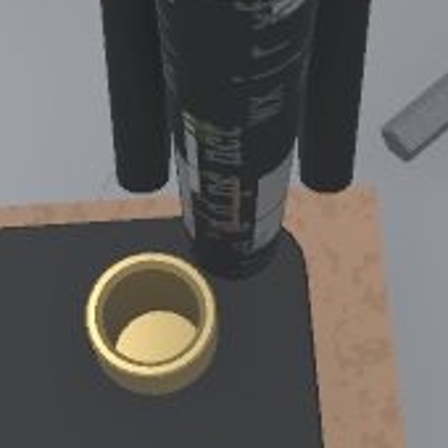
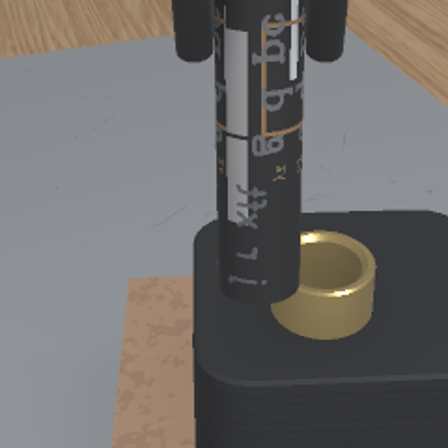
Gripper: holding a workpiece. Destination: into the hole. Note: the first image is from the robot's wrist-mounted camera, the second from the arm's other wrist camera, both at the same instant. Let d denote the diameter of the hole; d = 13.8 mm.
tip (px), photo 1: (232, 233)
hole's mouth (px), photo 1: (150, 312)
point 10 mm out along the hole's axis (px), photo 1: (145, 289)
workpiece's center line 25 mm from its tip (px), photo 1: (233, 179)
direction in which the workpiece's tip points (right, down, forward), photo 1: [0.00, 0.29, 0.96]
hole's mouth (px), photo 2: (323, 260)
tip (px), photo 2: (258, 281)
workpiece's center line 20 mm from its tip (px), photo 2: (259, 170)
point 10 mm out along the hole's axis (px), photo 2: (326, 212)
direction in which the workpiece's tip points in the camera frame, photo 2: [0.00, 0.95, 0.31]
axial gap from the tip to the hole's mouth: 4 mm
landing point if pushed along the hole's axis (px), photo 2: (258, 298)
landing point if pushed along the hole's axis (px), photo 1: (232, 242)
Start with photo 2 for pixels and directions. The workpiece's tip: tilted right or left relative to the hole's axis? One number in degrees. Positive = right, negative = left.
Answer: +1
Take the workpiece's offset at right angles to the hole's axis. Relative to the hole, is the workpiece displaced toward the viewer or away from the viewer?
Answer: Toward the viewer
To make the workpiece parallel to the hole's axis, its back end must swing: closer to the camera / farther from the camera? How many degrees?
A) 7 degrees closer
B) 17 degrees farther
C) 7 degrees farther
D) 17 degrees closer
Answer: A
